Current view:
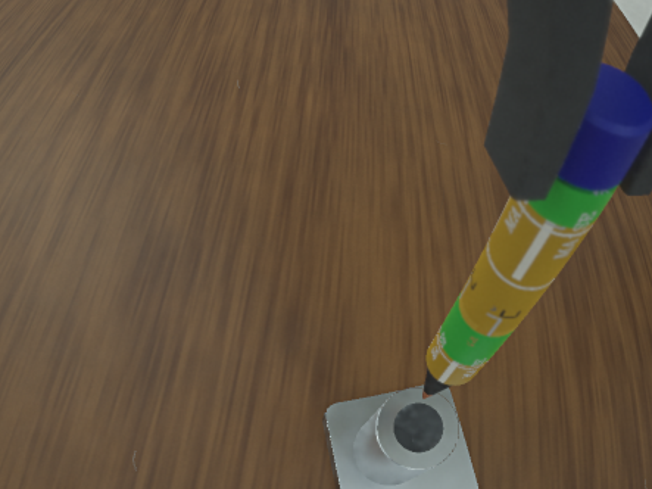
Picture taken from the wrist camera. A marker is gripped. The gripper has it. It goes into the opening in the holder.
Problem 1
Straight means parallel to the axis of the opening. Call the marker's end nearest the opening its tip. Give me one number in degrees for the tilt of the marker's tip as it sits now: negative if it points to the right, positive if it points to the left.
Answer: -5°

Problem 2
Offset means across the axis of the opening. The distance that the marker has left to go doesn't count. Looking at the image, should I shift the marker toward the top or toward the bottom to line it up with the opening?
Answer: Shift it toward the bottom of the image.
